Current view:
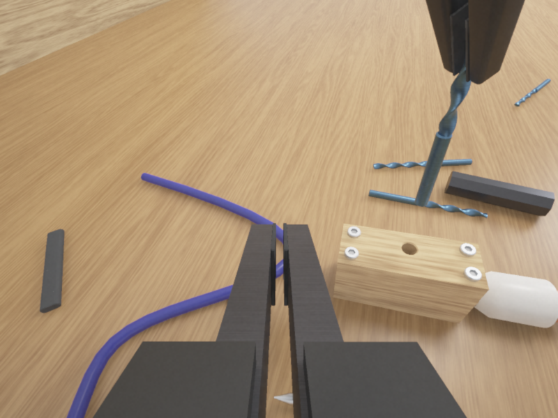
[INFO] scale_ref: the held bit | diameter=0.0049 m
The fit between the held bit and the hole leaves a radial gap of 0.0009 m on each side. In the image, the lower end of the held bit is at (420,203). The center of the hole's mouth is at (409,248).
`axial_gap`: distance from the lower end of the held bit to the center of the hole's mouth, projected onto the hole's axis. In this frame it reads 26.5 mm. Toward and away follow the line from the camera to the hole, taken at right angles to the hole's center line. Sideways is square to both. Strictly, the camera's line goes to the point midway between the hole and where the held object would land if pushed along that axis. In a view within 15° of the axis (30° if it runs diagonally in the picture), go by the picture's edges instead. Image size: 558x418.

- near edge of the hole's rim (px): (407,253)
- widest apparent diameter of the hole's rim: 16 px
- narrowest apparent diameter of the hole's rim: 11 px
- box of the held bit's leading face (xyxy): [415, 199, 425, 206]
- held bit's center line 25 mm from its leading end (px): (437,152)
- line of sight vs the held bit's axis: 46°
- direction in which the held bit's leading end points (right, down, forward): [0.12, 0.68, 0.73]
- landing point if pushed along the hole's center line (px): (405,243)
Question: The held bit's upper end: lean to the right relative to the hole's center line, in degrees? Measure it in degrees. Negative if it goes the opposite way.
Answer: -2
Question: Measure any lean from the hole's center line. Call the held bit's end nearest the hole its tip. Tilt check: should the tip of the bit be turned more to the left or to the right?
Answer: left
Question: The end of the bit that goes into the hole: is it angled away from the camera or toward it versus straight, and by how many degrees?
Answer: Away from the camera, 2°
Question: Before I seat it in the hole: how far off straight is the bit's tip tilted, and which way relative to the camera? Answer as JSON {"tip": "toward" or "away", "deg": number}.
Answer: {"tip": "away", "deg": 2}
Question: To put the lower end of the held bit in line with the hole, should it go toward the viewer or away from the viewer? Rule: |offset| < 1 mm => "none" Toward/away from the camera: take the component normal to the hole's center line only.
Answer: toward
